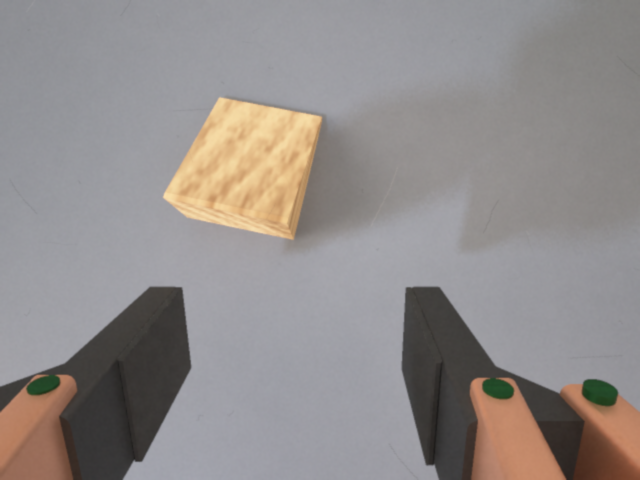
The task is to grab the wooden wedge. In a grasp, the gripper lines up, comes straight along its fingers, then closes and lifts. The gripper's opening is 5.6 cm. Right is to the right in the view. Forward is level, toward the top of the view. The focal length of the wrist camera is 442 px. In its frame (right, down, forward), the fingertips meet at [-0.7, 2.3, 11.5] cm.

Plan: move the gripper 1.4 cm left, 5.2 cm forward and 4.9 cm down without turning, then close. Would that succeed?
No

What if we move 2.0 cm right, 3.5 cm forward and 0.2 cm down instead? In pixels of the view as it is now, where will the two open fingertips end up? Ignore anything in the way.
[267, 200] and [468, 199]

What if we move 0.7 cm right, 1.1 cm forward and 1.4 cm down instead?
[229, 292] and [418, 293]

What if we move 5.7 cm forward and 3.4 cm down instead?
[227, 171] and [382, 170]

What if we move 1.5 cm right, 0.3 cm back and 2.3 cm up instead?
[221, 342] and [493, 344]

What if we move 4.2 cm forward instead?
[197, 174] and [397, 173]
